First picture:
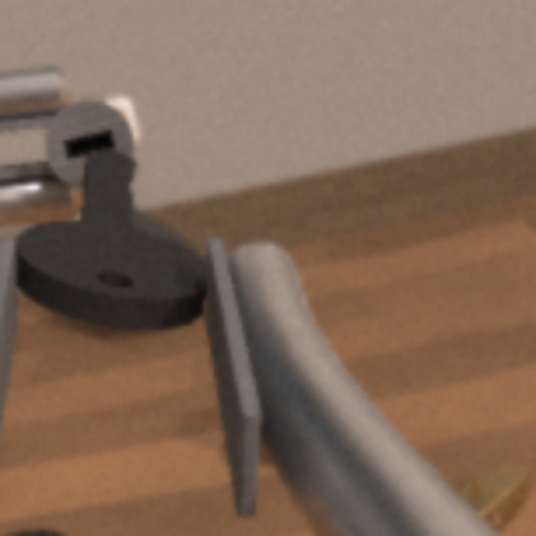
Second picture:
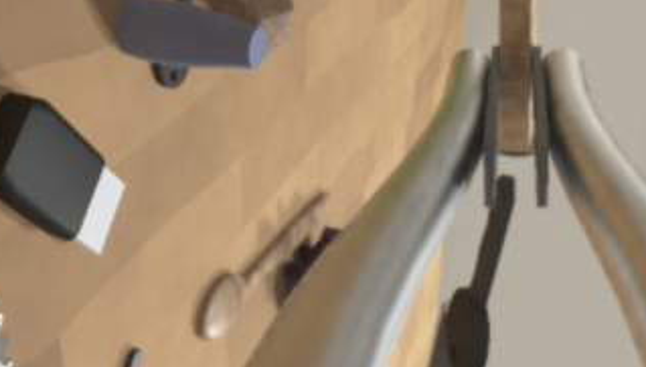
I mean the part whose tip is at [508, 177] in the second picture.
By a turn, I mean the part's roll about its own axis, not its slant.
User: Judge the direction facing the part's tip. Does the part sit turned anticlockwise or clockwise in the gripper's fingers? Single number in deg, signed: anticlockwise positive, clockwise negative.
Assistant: 11
